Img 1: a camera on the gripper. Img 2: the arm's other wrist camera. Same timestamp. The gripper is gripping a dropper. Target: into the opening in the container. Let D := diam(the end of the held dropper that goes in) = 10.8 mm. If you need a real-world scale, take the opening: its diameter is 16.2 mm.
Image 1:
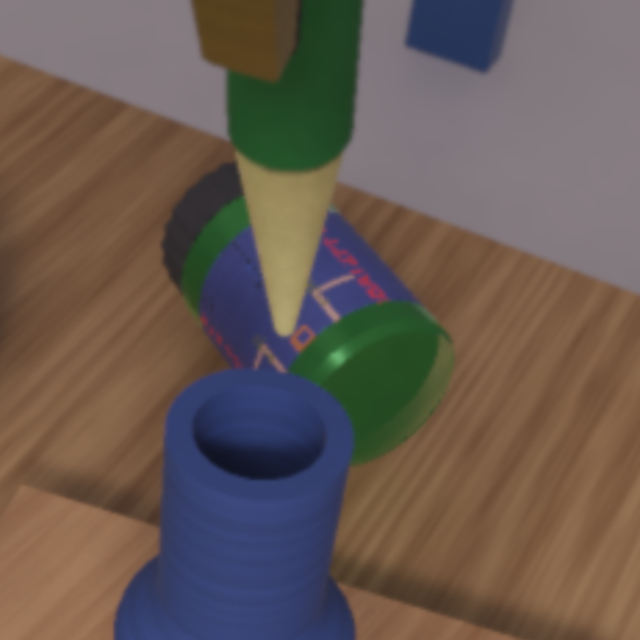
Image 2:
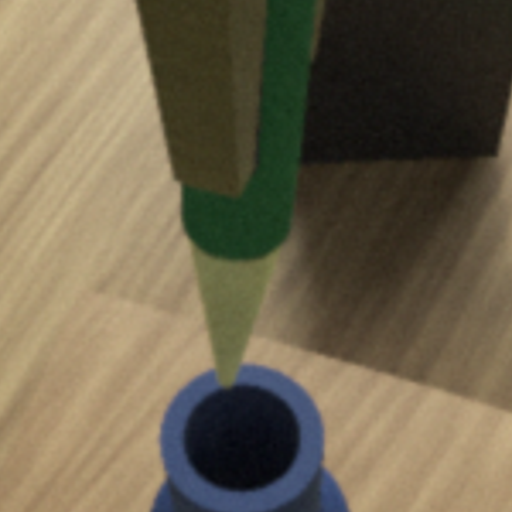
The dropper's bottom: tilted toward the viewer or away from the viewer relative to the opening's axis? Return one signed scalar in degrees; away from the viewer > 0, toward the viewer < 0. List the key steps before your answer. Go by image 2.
If it were straight, the dropper would be seen about 26° from end-on
It's seen about 36° from end-on
Its top leans 36 - 26 = 10° away from the viewer, so its bottom points toward the viewer
Final answer: -10

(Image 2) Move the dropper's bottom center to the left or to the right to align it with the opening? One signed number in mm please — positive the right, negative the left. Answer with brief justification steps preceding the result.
Bottom at (226, 380), opening at (241, 437)
Gap along the axis ≈ 16.8 mm
Pushed straight in, it lands at (231, 433)
Its miss has a component of 9.6 px to the left
Scale that way ≈ 7.3 px/mm
Offset = 9.6 / 7.3 = 1.3 mm
Final answer: 1.3

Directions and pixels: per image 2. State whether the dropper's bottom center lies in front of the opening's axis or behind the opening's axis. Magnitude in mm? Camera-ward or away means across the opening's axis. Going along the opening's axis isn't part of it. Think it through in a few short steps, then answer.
Image 2: bottom at (226, 380), opening at (241, 437)
Image 1: bottom at (284, 327), opening at (259, 431)
Let g be the gap along the axis, d the offset away from image 2's camera, and s the offset to the right in image 2
s ≈ -1.3 mm
In image 2 it looks 7.3 mm out along the axis: 0.4 g + 0.92 d + 0.01 s = 7.3
In image 1 it looks 11.7 mm out along the axis: 0.72 g - 0.69 d - 0.12 s = 11.7
Solving: g = 16.7 mm, d = 0.7 mm
Final answer: Behind, 0.7 mm

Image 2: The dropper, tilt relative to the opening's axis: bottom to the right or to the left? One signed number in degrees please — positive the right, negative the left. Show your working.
Bottom at (226, 380)
30 mm back along its center line: (236, 214)
If it were straight, that would be at (213, 253)
The difference has a component of 27.5 px to the right
At about 9.55 px/mm, that's 27.5 / 9.55 = 2.9 mm
Its top leans asin(2.9 / 30) = 6° that way, so its bottom points to the left
Final answer: -6
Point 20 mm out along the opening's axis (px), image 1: (275, 301)
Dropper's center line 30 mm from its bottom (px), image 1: (290, 118)
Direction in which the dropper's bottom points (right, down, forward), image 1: [0.02, 0.51, 0.86]
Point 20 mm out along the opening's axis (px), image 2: (236, 372)
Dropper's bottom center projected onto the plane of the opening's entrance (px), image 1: (270, 435)
